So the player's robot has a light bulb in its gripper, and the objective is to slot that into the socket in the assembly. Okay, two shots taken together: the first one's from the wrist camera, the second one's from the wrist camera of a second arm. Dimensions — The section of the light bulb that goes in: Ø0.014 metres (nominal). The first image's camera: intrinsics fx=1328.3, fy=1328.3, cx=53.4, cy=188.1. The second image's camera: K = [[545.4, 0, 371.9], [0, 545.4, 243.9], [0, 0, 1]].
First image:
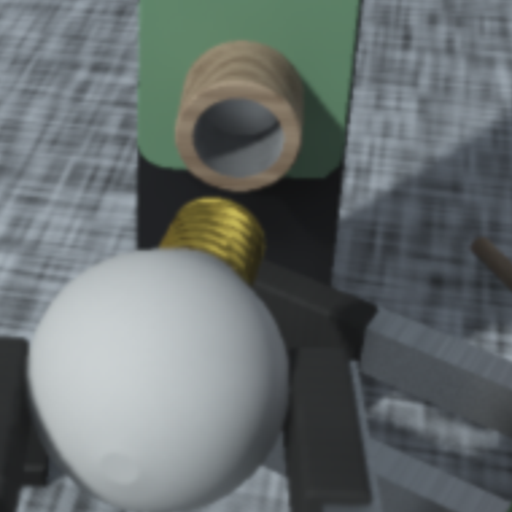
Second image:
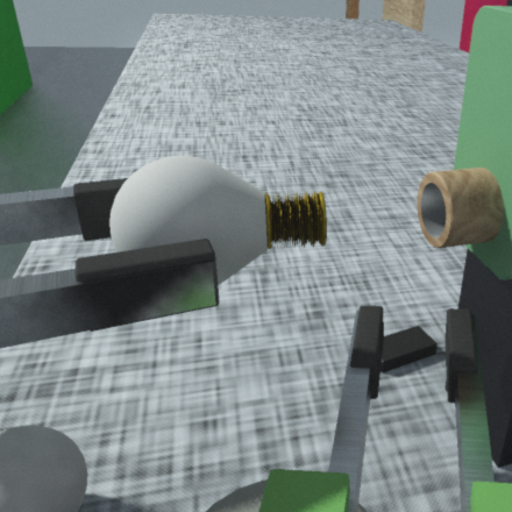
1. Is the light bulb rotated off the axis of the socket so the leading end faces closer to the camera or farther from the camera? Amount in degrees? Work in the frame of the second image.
closer, 9°
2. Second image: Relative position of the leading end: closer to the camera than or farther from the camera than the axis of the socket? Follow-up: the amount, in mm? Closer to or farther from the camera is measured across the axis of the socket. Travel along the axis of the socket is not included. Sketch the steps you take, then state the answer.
The second image: leading end at (323, 218), socket at (432, 210)
The first image: leading end at (218, 236), socket at (237, 138)
Let g be the gap along the axis, d the offset away from the second image's camera, and s the offset downward in the second image
s ≈ -1.0 mm
In the second image it looks 26.7 mm out along the axis: 0.9 g + 0.44 d = 26.7
In the first image it looks -1.0 mm across the axis (right is positive): -0.86 d + 0.5 s = -1.0
Solving: g = 29.4 mm, d = 0.6 mm
Final answer: farther, 0.6 mm
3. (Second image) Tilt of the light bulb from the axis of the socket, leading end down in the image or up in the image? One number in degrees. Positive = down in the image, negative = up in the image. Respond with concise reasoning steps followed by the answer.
Leading end at (323, 218)
30 mm back along its center line: (196, 224)
If it were straight, that would be at (196, 233)
The difference has a component of 8.8 px up in the image
At about 4.33 px/mm, that's 8.8 / 4.33 = 2.0 mm
Its tail end leans asin(2.0 / 30) = 4° that way, so its leading end points down in the image
Final answer: 4
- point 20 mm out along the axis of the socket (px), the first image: (229, 205)
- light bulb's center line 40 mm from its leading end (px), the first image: (139, 420)
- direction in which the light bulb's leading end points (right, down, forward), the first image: [0.33, -0.51, 0.79]
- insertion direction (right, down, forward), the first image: [0.17, -0.52, 0.83]
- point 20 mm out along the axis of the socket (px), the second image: (361, 218)
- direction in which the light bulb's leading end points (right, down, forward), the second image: [0.98, -0.05, 0.19]
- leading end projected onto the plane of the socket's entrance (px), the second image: (431, 206)
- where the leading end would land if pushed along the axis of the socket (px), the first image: (231, 134)
